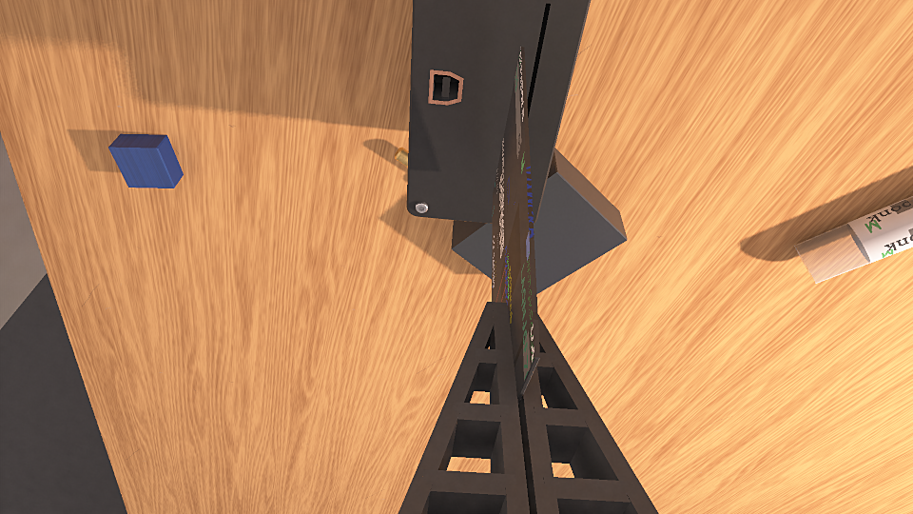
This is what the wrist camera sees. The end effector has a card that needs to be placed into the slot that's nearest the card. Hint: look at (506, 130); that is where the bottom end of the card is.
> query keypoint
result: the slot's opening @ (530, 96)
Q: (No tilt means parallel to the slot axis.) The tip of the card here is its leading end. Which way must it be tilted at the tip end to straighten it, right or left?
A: left
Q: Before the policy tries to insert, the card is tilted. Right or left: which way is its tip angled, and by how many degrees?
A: Right, 2 degrees
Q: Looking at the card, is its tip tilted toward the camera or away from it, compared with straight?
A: toward
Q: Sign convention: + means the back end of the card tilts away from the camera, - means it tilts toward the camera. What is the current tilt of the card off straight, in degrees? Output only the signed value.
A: +10
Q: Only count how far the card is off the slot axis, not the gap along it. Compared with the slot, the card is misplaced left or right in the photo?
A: Left
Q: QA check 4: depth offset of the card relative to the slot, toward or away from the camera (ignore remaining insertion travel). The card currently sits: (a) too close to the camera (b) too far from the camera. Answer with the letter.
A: b
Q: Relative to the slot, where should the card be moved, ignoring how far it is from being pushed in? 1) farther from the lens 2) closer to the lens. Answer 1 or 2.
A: 2
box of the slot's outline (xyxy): [514, 6, 550, 169]
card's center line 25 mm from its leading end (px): (507, 193)
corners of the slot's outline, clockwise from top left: (545, 6), (550, 7), (518, 169), (514, 168)
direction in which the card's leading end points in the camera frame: [0.05, -0.81, 0.59]
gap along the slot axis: 14 mm
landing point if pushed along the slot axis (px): (505, 107)
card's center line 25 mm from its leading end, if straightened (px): (508, 180)
